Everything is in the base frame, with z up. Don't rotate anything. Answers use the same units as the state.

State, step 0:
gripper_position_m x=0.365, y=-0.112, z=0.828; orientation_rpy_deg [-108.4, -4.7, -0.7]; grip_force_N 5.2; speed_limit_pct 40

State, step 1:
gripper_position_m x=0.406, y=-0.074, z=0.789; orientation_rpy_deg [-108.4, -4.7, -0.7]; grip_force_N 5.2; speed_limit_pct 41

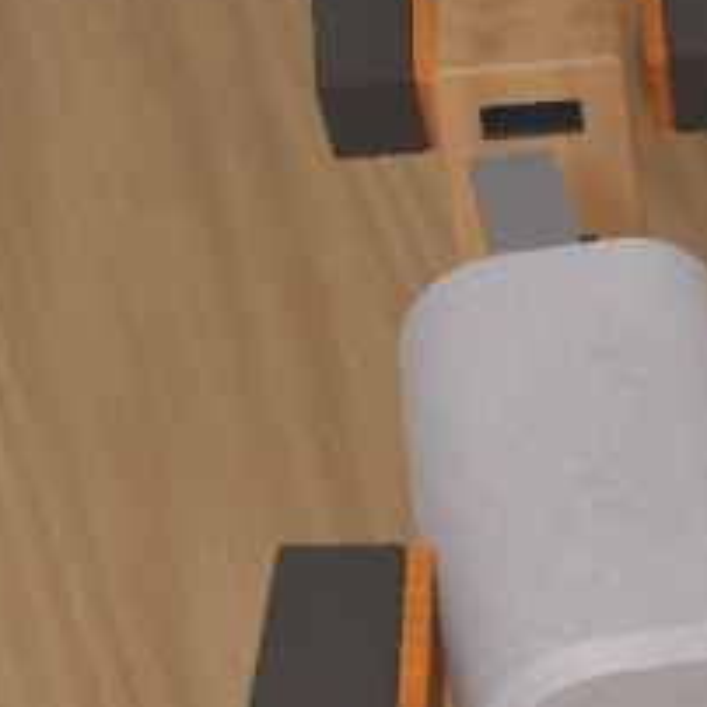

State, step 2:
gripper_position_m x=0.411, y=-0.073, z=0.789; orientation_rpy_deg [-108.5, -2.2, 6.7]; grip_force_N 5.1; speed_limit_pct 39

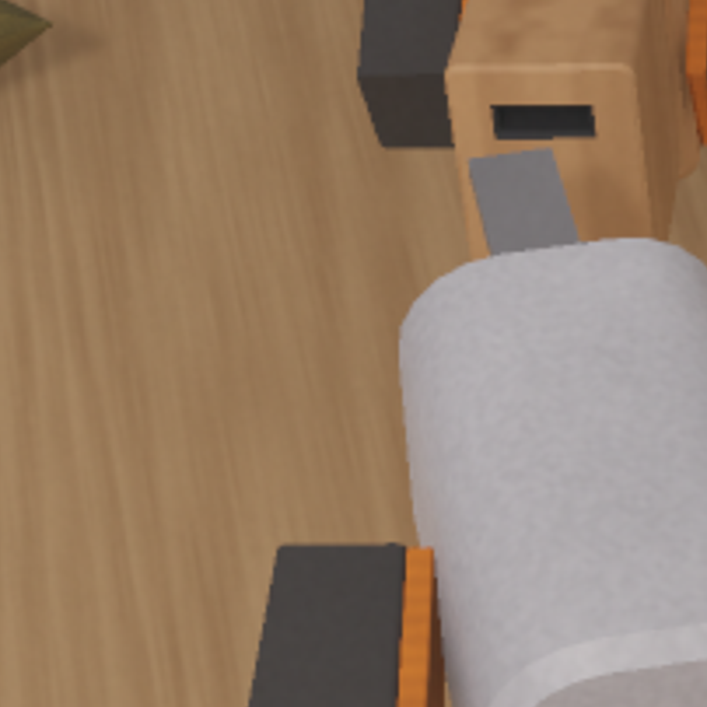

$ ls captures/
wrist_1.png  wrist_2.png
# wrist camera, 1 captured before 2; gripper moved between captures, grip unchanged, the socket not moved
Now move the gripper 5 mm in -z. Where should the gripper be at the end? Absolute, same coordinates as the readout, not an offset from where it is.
x=0.411, y=-0.073, z=0.784
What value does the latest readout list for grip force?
5.1 N
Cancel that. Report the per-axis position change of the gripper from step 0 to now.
x=0.046, y=0.039, z=-0.039
